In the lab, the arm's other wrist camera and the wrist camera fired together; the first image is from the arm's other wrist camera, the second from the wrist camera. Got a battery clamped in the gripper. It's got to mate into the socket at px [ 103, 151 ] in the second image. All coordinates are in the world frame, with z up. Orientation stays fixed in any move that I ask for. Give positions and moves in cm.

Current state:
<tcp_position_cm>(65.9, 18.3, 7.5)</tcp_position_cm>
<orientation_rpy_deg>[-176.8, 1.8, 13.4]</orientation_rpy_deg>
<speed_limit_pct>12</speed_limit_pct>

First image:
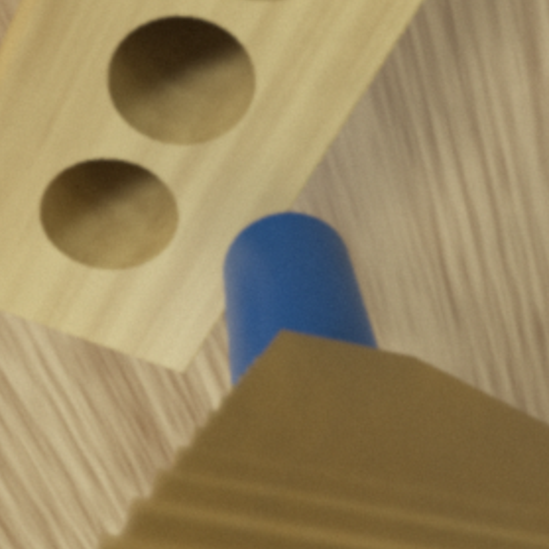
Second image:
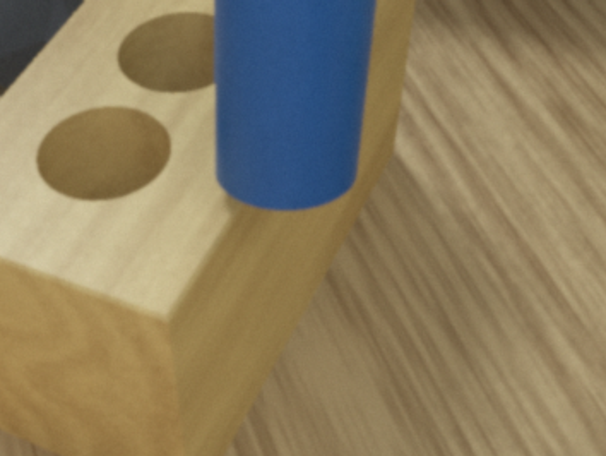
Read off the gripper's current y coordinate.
18.3 cm
